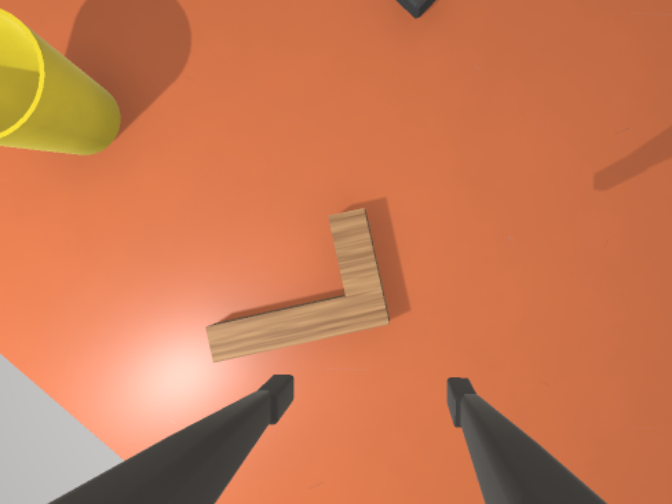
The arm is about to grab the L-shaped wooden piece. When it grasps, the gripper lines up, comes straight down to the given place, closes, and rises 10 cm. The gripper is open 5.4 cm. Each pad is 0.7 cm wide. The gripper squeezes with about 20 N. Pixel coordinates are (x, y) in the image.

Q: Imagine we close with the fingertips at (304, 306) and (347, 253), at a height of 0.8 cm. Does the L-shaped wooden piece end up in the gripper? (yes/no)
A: no
